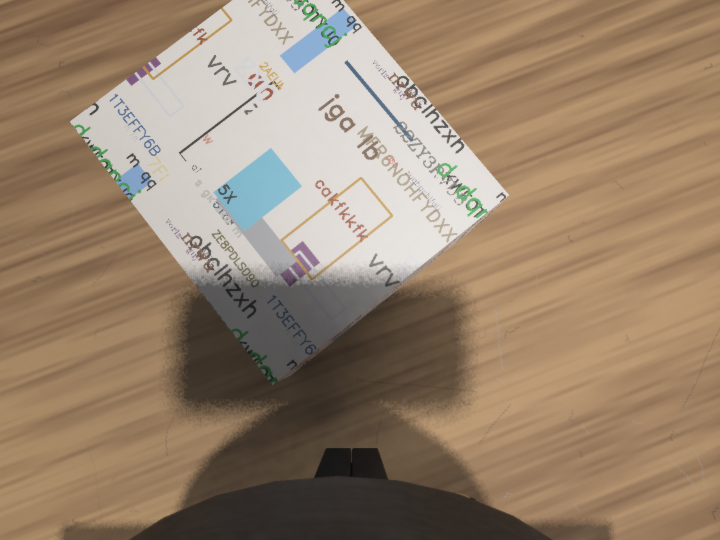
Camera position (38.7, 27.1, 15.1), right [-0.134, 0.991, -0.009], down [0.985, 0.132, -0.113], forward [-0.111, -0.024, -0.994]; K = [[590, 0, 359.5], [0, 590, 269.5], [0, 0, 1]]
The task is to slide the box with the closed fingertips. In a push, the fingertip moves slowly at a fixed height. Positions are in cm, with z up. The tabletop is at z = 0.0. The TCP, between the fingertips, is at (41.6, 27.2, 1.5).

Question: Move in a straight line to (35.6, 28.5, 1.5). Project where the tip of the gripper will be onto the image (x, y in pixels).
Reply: (440, 212)

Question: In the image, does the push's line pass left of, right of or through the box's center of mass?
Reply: Right of it

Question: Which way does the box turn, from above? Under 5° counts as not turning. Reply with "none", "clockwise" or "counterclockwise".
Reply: counterclockwise

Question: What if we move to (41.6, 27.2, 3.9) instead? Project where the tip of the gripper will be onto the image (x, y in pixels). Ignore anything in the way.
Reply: (348, 497)

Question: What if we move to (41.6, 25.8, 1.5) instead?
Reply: (289, 458)
